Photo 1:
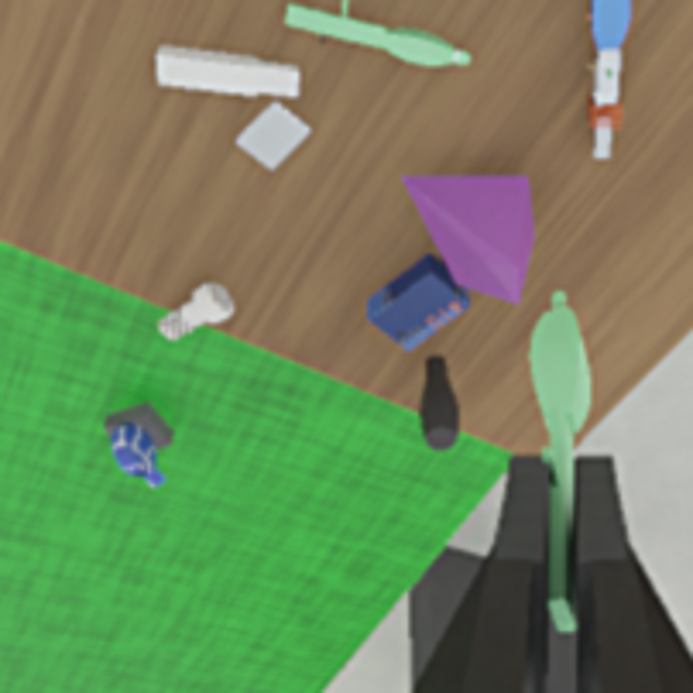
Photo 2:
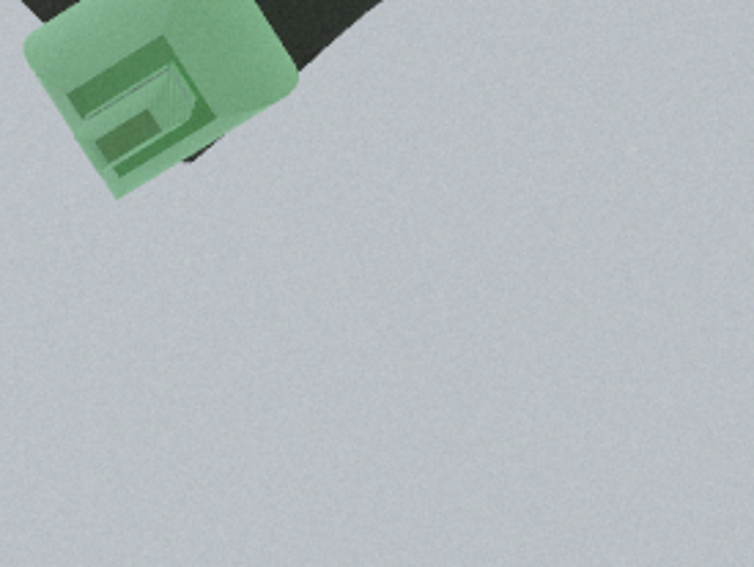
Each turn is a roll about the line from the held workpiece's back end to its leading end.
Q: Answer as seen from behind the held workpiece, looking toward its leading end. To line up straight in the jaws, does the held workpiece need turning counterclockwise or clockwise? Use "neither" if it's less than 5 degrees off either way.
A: clockwise
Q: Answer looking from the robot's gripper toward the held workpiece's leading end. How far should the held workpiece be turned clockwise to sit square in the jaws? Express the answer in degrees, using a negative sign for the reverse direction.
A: 12
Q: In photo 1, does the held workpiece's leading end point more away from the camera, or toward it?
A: away
